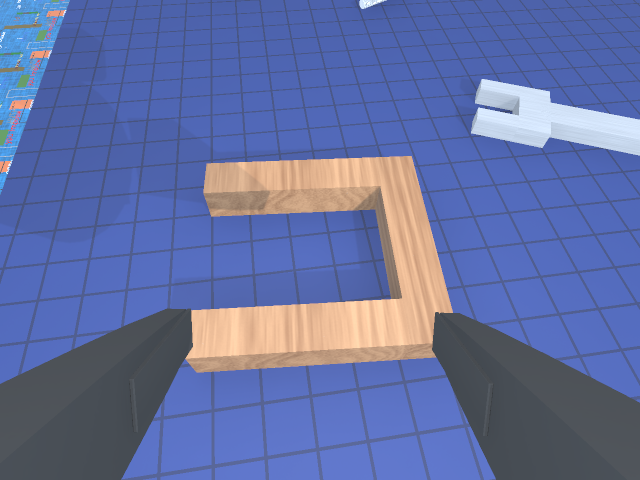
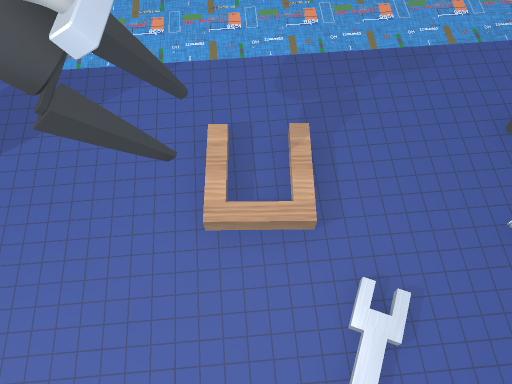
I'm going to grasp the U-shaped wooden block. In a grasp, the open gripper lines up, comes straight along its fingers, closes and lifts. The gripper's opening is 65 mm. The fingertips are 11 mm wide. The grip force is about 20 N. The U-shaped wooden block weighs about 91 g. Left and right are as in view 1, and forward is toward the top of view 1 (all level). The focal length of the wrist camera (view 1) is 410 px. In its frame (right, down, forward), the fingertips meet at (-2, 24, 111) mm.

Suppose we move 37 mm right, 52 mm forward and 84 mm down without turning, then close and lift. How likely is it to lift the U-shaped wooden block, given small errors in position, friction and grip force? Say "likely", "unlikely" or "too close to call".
unlikely

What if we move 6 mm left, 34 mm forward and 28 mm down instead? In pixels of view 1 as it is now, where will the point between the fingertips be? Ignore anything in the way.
(298, 268)

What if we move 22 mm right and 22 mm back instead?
(404, 417)
